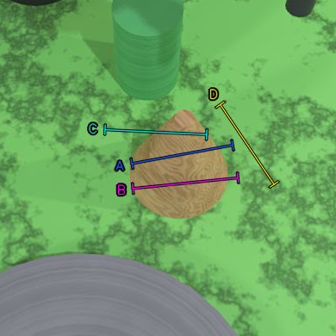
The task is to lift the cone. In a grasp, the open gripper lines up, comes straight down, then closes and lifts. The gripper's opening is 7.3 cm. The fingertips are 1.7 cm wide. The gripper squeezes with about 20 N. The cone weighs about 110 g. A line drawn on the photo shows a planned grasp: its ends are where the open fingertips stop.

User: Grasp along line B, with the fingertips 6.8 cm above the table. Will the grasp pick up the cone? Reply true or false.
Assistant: false
